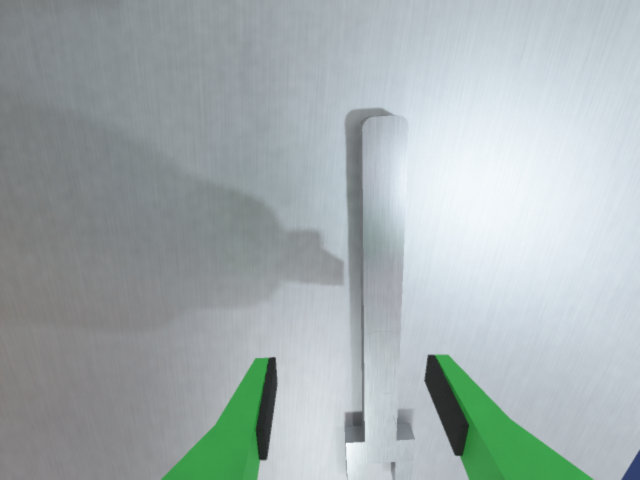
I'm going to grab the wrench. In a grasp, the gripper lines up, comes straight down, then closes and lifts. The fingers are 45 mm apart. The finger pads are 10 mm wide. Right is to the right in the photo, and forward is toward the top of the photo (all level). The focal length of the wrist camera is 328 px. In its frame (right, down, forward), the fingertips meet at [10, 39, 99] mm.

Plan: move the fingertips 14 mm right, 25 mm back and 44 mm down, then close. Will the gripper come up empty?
No.

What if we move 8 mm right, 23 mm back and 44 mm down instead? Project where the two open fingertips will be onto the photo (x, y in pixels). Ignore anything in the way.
[308, 338] and [407, 336]

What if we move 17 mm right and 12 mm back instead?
[333, 399] and [475, 396]
